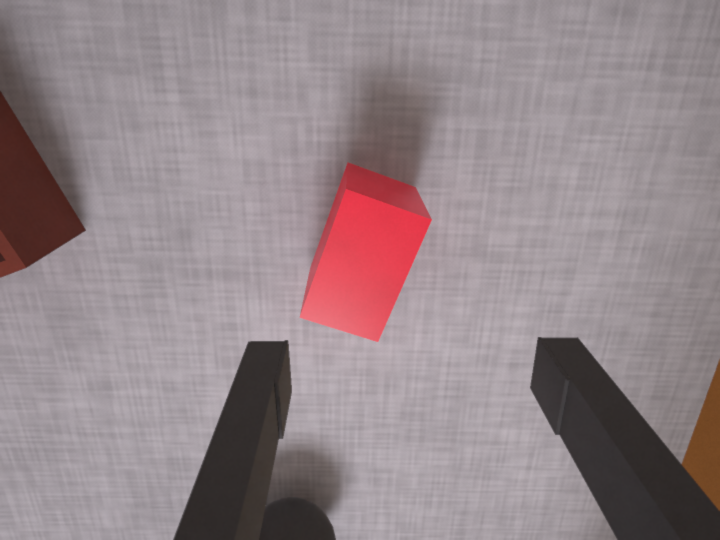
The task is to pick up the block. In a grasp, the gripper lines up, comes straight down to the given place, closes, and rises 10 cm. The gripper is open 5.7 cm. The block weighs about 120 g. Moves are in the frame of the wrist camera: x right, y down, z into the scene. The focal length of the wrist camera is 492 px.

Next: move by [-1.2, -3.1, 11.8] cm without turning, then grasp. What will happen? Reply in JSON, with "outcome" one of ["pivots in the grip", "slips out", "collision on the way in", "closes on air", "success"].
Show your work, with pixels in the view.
Open fingertips: [301, 253] and [421, 251]
Their height above the table: 3.5 cm
Way in: clear.
The fingers overlap it by 2.3 cm from their tips.
Width at the pads: 4.5 cm
Once gripped, the pads press on it about 15° from head-on.
Weight: about 120 g
Center of mass: [362, 247], 0.0 cm horizontally from the middle of where it's gripped
The pads can hold that.
Answer: {"outcome": "success"}
